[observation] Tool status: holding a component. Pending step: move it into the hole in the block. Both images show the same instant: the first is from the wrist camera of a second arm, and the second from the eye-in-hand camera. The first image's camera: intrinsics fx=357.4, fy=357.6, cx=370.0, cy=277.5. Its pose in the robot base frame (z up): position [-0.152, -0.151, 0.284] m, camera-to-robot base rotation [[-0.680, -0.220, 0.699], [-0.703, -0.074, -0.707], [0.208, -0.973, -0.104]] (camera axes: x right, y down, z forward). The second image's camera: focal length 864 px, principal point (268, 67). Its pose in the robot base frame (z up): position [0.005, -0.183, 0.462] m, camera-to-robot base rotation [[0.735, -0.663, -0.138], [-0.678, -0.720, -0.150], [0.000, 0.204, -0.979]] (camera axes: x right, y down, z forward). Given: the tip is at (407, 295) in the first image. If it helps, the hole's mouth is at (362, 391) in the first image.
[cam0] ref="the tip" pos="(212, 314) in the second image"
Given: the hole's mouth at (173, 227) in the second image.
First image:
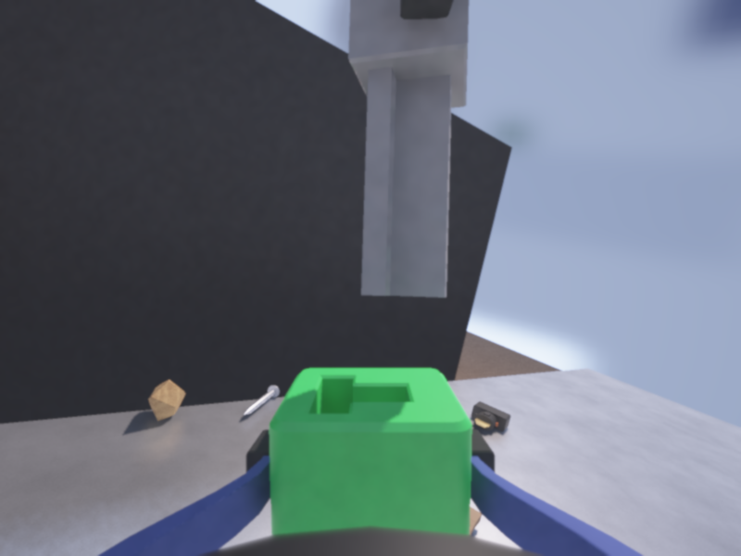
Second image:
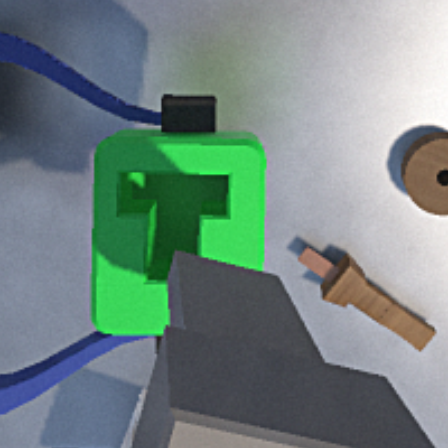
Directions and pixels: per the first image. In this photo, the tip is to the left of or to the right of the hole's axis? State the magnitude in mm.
15 mm right
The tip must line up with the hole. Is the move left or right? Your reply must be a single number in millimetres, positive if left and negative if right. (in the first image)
15
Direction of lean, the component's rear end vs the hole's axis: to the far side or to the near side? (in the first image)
Far side
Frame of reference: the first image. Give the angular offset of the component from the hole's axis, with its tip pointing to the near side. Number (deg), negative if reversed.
5
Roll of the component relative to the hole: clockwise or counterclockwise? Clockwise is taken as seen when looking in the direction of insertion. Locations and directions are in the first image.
Clockwise
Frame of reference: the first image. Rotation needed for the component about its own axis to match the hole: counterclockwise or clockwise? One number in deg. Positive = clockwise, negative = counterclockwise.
-14
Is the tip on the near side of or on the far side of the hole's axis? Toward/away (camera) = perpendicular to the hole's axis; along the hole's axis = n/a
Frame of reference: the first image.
Far side
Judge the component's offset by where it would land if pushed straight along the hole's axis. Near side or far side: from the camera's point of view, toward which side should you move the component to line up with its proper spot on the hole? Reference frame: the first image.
Near side
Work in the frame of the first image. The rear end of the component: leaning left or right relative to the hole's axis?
Right
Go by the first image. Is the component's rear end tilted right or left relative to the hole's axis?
Right
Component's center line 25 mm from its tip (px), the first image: (409, 224)
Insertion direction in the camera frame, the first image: [0.00, 1.00, 0.07]
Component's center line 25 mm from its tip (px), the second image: (221, 350)
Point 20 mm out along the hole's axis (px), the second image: (168, 242)
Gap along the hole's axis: 30 mm
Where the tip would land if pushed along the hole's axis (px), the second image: (215, 284)
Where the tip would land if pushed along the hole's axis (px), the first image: (406, 378)
